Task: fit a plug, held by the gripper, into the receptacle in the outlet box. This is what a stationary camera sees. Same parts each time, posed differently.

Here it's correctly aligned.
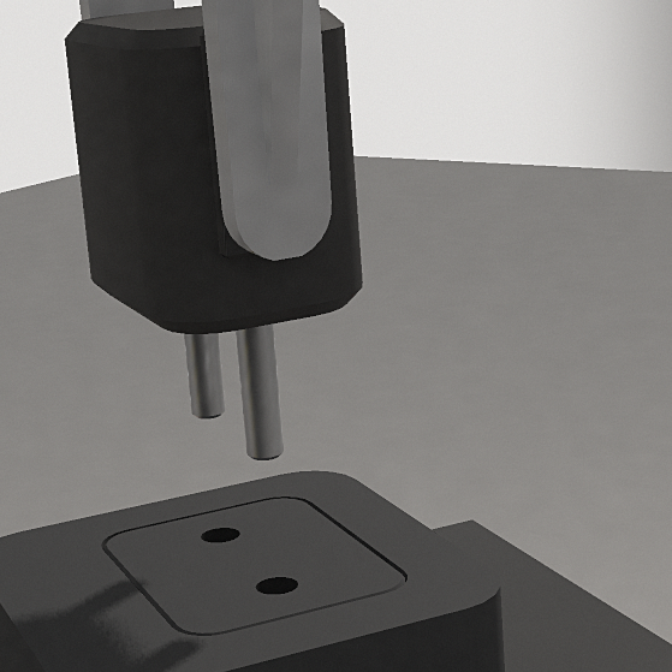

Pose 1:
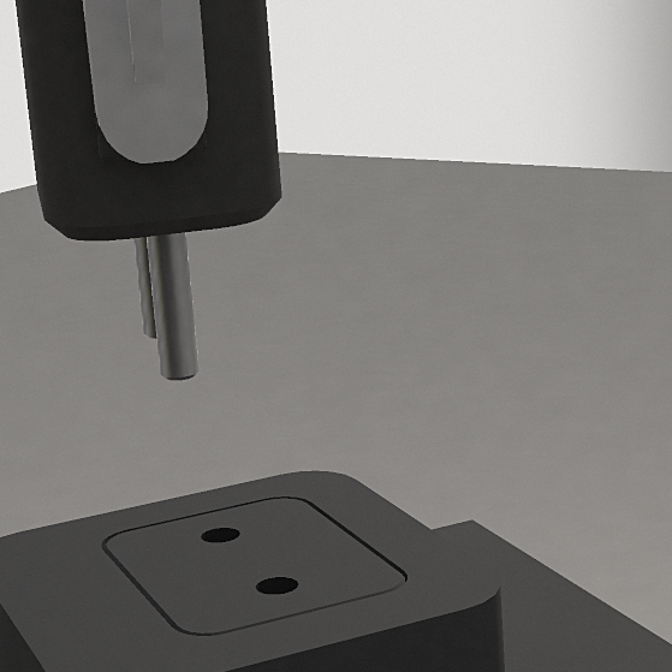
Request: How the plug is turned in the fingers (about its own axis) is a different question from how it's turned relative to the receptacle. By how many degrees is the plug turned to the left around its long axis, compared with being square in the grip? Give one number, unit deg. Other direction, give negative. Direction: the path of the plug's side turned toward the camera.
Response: -1
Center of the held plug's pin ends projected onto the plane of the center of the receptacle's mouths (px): [193, 583]

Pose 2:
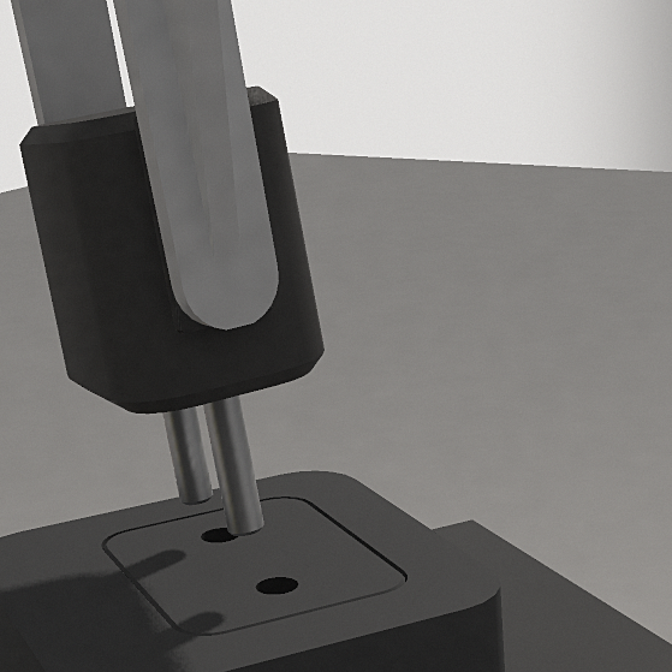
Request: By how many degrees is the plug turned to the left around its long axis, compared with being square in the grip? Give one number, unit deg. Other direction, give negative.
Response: 1
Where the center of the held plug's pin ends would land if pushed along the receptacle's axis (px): [225, 564]

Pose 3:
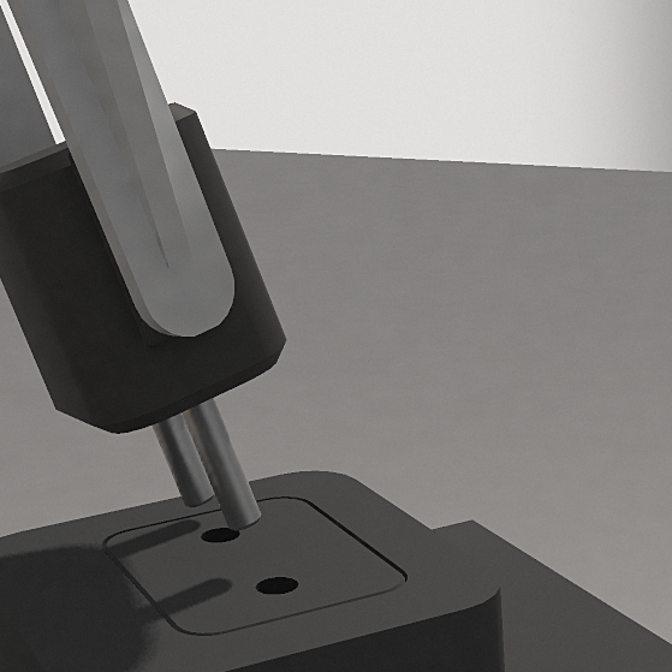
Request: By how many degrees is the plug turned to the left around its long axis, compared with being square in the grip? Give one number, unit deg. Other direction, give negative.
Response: 4
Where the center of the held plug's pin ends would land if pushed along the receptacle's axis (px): [225, 541]

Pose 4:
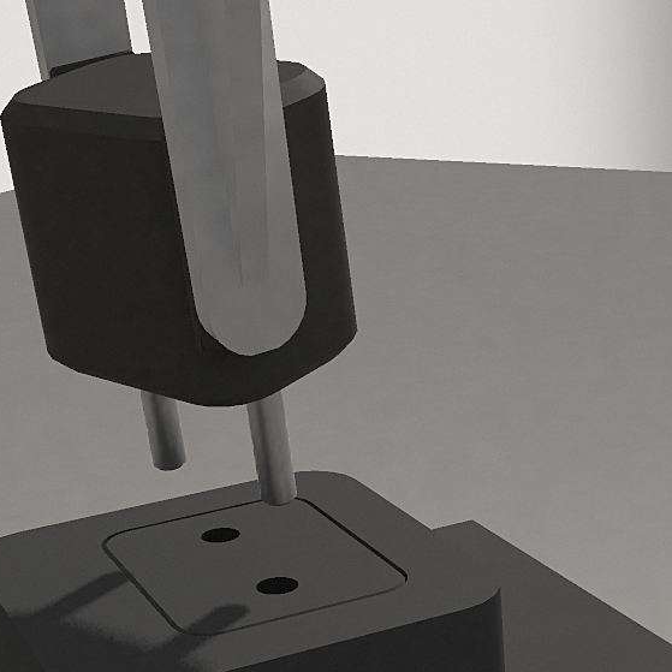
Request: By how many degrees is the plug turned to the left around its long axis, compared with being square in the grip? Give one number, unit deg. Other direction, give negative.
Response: -24
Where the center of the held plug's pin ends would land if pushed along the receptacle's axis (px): [230, 559]

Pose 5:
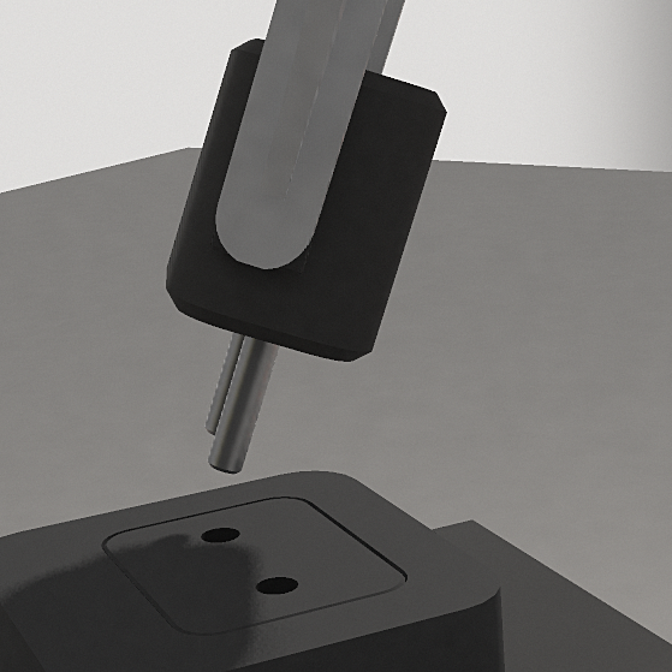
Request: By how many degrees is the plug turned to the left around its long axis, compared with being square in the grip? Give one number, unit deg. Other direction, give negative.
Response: -9
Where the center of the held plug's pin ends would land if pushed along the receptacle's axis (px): [229, 537]

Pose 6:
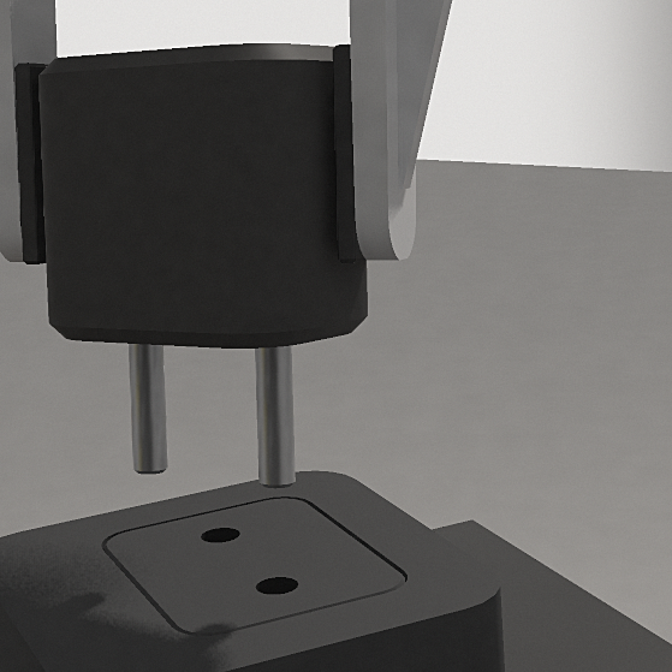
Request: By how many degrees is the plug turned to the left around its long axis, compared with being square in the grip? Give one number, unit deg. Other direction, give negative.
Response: 13
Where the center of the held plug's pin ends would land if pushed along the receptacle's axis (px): [221, 573]

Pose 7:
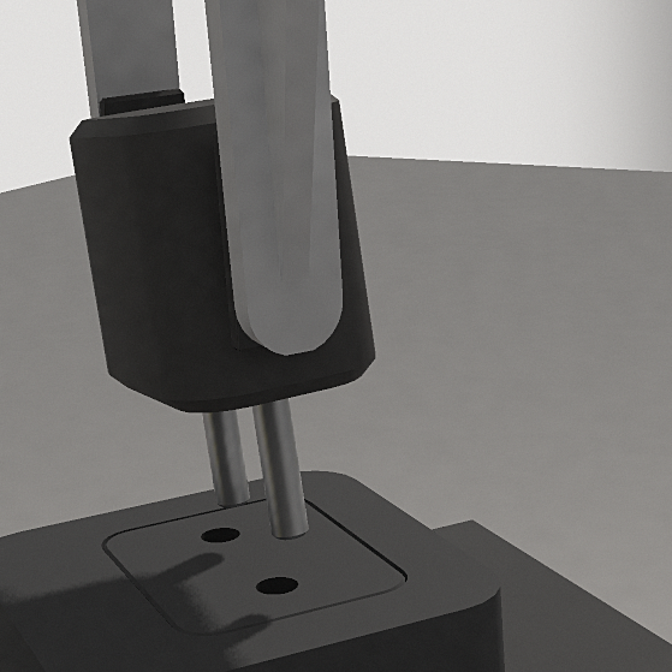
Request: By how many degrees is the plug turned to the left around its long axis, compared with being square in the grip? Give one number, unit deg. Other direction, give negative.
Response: 0
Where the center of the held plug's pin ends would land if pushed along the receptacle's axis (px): [265, 567]
